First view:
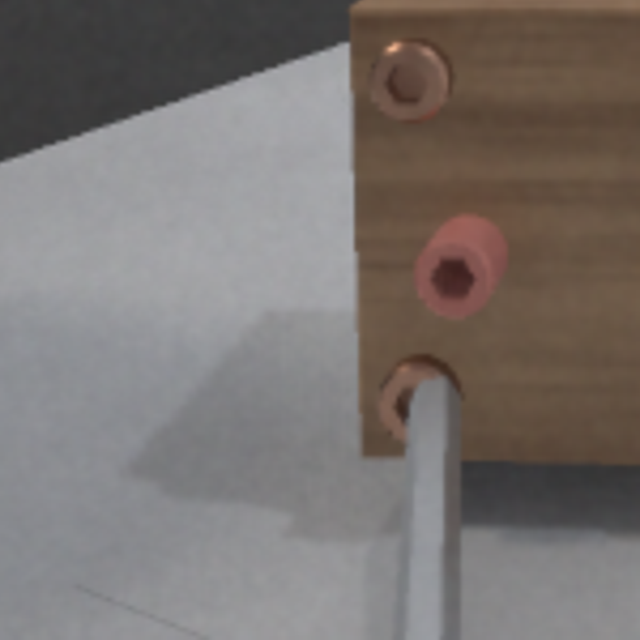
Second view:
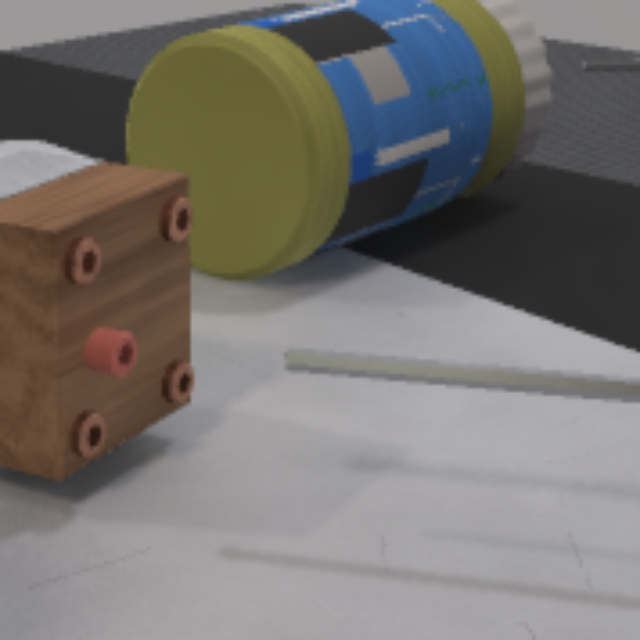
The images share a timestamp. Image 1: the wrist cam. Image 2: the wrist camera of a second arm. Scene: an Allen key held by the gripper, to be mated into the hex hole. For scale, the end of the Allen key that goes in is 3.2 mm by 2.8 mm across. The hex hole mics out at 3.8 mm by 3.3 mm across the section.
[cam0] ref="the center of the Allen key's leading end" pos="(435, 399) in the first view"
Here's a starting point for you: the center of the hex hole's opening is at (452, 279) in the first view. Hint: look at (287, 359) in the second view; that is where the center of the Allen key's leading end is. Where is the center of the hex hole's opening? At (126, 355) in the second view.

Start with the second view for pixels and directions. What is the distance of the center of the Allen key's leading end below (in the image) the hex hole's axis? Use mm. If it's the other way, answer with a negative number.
-3.9
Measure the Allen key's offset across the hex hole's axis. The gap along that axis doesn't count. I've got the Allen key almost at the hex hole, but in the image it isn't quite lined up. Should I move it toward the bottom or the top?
bottom
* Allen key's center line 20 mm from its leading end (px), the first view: (428, 585)
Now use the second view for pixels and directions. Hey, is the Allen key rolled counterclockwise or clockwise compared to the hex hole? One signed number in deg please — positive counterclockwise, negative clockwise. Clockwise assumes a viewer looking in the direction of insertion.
3
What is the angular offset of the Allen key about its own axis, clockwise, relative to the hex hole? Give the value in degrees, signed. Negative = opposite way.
-3
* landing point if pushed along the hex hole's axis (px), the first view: (522, 256)
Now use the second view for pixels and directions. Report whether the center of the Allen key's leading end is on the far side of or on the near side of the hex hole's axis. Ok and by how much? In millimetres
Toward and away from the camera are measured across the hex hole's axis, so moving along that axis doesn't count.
far side, 4.4 mm
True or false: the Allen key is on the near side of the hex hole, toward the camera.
False
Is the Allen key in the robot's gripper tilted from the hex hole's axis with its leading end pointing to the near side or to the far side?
near side
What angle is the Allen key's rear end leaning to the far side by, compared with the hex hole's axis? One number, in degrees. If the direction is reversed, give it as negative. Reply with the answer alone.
15
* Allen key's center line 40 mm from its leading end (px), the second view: (592, 386)
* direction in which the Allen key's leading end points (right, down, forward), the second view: [-0.95, -0.10, 0.31]
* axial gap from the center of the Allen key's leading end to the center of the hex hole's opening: 22.7 mm
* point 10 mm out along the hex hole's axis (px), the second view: (186, 367)
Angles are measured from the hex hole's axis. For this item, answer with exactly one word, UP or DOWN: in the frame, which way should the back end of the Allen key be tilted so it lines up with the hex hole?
DOWN
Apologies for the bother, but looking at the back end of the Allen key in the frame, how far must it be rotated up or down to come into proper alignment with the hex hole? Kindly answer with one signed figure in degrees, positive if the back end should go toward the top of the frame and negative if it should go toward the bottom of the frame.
-6°
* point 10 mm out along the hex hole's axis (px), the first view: (412, 337)
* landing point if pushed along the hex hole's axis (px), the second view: (147, 331)
